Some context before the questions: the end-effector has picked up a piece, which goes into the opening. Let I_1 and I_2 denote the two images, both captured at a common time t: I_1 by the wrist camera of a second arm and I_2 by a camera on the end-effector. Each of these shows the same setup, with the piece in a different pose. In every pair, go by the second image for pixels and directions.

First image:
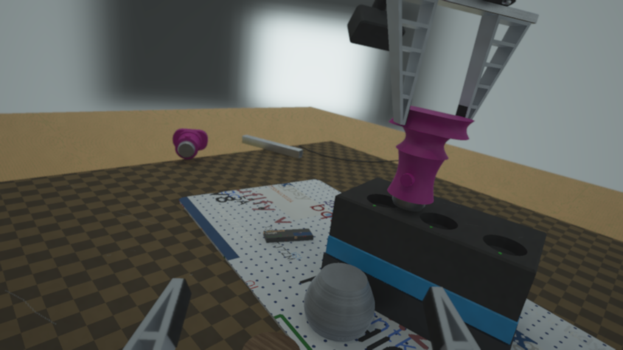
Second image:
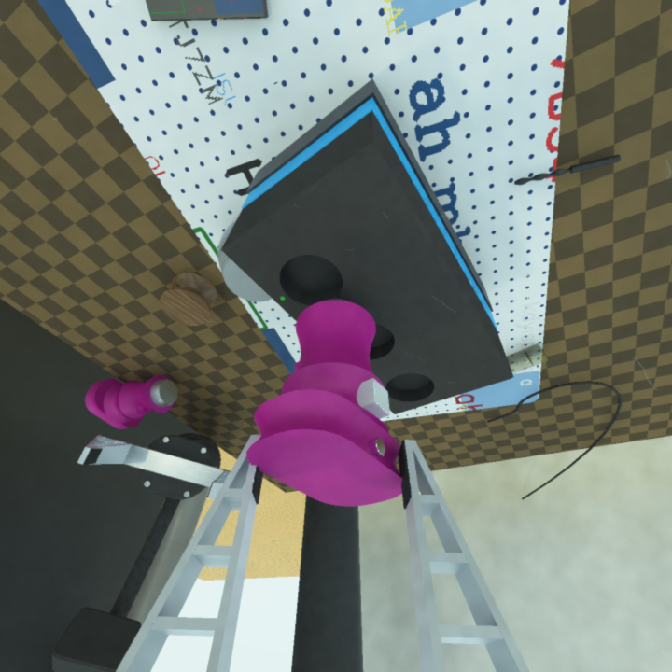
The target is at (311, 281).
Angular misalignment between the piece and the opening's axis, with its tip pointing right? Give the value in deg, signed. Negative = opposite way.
-2

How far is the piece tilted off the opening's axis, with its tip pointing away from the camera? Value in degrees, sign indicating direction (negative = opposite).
0

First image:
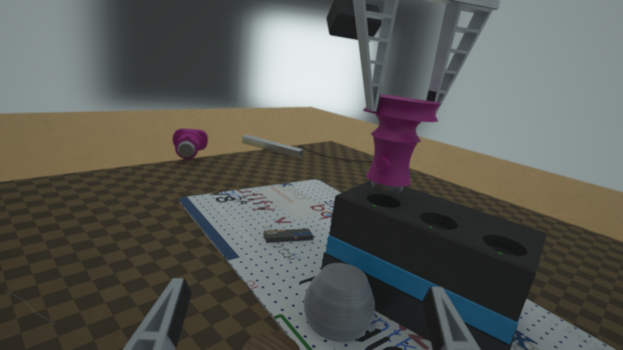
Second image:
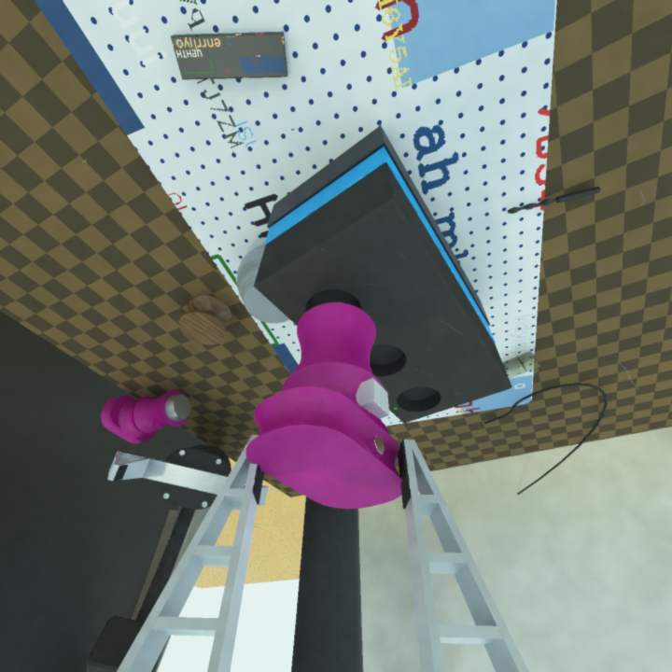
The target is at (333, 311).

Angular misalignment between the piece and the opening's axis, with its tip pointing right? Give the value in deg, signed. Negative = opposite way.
+1

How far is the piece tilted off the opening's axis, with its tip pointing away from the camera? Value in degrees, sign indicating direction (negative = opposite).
+2

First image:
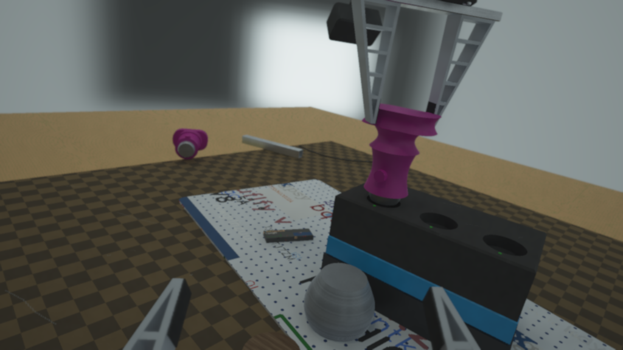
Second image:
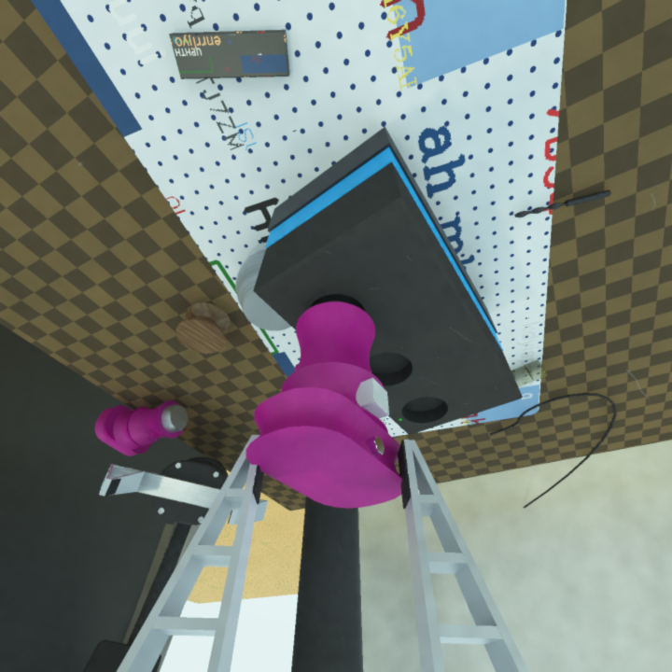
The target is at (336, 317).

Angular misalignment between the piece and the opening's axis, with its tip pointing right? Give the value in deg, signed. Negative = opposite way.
0

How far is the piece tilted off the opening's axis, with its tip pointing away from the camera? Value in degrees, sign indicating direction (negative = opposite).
0
